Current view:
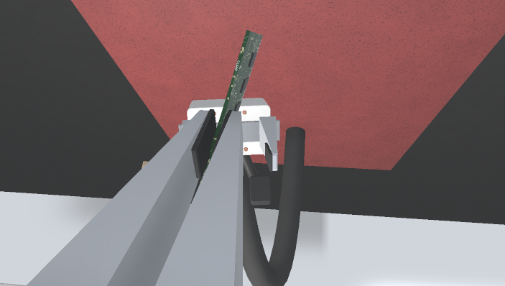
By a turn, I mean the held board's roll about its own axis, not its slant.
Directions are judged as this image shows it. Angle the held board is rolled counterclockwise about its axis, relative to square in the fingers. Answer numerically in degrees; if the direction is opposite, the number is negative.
-18

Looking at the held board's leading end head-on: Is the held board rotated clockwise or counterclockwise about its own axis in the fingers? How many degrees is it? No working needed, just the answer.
Counterclockwise, 18°
